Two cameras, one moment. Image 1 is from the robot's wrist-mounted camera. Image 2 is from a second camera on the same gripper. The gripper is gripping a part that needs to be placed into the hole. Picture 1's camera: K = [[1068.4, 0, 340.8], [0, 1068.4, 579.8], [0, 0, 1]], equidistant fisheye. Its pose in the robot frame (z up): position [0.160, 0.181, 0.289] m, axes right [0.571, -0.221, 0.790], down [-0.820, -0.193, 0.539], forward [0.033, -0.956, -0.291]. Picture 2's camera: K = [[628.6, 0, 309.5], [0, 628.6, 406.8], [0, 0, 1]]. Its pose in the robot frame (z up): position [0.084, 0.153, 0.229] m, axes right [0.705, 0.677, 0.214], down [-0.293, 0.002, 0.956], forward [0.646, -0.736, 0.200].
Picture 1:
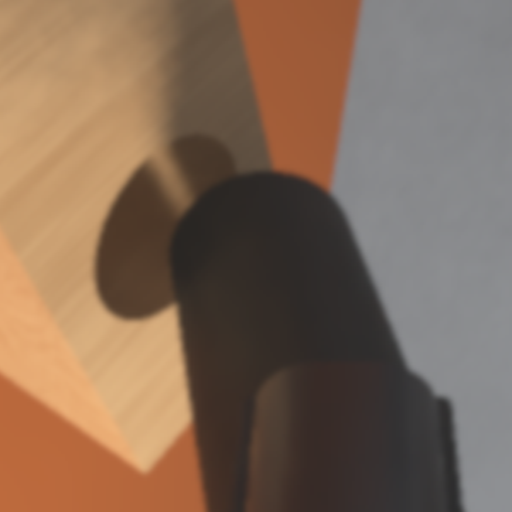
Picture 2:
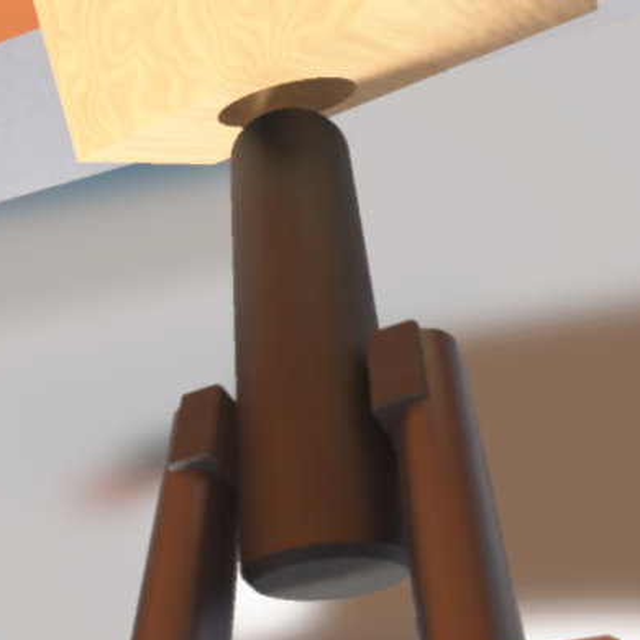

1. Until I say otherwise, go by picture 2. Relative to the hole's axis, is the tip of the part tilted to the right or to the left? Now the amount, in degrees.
Right, 4°
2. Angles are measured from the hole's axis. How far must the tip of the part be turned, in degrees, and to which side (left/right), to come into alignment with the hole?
4 degrees, left
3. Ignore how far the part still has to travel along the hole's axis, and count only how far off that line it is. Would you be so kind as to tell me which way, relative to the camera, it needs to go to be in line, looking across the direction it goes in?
Toward the camera
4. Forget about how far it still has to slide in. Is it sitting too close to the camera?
No
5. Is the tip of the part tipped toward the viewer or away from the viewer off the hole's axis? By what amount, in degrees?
Away, 42°
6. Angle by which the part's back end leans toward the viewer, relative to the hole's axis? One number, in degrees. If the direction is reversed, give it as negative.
+42
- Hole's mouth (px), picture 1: [169, 229]
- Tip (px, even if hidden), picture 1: [259, 245]
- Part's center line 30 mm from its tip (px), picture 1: [288, 350]
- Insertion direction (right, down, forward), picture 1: [-0.79, -0.54, 0.29]
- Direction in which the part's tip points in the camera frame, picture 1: [-0.19, -0.74, 0.64]
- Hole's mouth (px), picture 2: [286, 104]
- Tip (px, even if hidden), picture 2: [289, 157]
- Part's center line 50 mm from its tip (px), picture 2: [304, 310]
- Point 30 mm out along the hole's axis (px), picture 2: [314, 234]
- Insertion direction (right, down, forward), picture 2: [-0.21, -0.96, -0.20]
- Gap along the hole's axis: 9.1 mm
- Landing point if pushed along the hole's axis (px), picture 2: [281, 119]
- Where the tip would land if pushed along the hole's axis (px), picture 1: [218, 224]
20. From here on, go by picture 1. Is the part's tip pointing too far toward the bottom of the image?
No
